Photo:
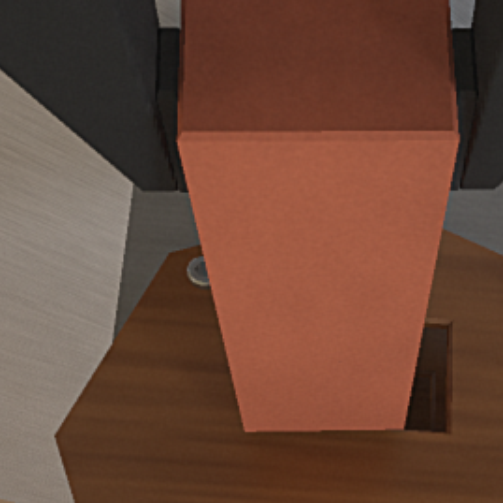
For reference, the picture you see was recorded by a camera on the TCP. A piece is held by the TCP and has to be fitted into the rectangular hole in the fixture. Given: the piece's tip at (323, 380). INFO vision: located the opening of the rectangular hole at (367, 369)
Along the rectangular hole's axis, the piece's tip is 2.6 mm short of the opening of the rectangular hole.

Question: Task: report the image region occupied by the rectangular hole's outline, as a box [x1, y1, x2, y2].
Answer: [280, 309, 449, 431]
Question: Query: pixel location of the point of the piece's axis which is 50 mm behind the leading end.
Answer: (319, 198)
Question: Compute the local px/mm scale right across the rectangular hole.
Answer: 5.5
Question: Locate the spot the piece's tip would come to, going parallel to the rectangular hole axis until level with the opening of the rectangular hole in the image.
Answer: (322, 386)
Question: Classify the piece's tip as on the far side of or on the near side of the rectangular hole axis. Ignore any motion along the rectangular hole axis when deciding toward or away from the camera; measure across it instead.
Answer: Near side
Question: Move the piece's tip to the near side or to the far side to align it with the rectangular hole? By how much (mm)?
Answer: Far side, 4.8 mm
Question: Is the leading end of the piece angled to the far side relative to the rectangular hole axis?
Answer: Yes
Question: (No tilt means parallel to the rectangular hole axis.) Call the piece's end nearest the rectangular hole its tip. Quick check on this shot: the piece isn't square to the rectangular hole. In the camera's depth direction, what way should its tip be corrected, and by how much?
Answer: Toward the camera, 2°
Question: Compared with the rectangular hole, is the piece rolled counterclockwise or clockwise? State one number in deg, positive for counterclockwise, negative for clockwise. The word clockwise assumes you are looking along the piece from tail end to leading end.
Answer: 4
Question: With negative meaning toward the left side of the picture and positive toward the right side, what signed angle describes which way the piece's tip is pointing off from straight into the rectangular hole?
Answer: +3°
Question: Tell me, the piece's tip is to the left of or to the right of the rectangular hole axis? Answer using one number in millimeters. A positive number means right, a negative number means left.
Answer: -7.5
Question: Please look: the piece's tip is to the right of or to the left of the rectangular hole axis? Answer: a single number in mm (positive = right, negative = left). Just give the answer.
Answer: -7.5
